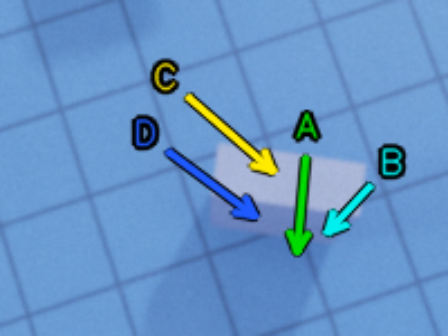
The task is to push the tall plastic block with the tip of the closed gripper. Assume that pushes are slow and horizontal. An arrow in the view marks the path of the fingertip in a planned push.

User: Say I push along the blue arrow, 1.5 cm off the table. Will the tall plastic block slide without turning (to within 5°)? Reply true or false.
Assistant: false
